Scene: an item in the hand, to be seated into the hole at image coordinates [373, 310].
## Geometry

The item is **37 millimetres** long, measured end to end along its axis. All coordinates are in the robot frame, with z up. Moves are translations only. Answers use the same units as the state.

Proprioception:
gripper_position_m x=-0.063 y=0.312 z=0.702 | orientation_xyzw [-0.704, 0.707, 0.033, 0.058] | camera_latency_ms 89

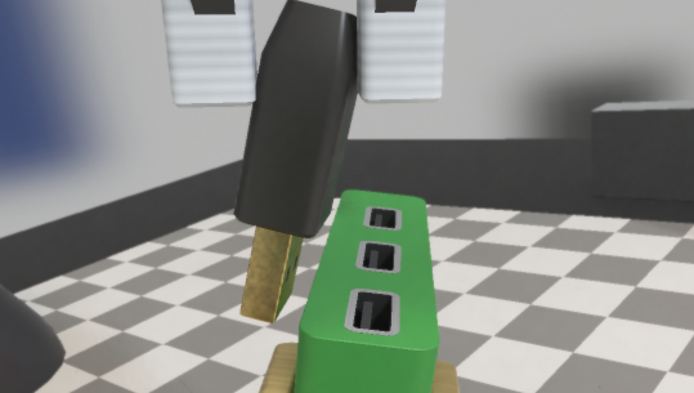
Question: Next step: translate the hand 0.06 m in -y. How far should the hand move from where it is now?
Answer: x=0.000 y=-0.060 z=0.000
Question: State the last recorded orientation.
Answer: [-0.704, 0.707, 0.033, 0.058]
